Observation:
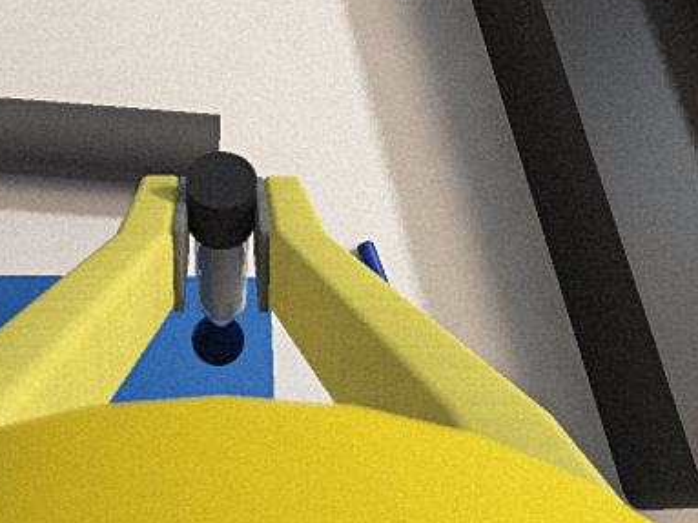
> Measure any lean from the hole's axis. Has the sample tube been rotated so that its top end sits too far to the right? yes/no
no
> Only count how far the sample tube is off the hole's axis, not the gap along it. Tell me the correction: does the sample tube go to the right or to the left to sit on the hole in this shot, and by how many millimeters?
To the right, 1 millimeter
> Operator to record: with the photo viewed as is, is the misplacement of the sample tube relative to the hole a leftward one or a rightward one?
Leftward
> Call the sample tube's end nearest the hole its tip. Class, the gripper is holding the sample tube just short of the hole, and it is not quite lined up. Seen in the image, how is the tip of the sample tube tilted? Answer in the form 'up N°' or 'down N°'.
down 16.8°
